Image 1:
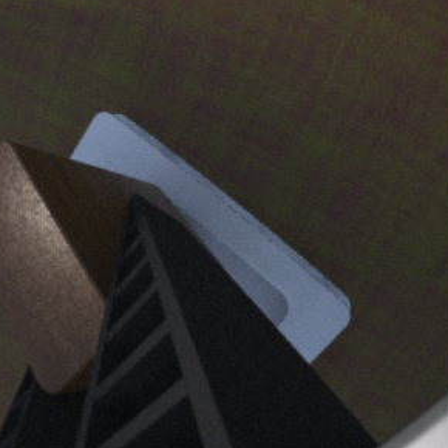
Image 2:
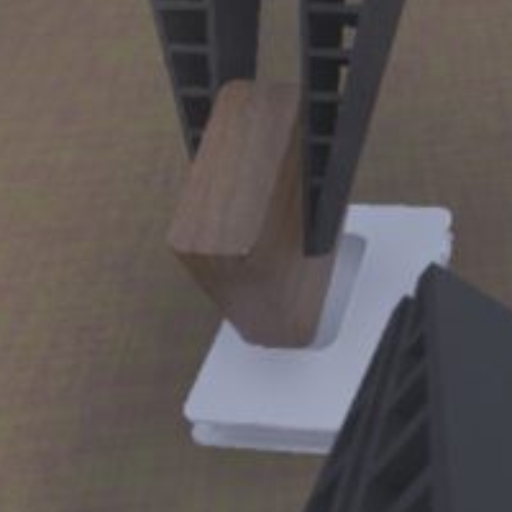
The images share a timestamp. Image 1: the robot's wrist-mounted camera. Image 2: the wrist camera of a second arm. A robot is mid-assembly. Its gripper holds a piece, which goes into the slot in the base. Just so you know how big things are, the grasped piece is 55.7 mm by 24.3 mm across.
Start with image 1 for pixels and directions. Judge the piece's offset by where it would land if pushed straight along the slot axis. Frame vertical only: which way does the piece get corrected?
Toward the bottom

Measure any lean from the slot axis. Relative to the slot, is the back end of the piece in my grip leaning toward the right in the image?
No

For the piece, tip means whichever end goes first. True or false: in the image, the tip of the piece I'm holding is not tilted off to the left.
True

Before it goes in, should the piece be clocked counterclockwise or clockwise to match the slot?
counterclockwise

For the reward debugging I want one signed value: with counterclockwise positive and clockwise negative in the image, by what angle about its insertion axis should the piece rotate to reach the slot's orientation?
4°

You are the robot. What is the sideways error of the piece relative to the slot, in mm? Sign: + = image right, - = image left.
-3.2 mm

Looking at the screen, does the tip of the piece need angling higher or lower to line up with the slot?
Higher

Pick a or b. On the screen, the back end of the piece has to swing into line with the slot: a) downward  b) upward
a
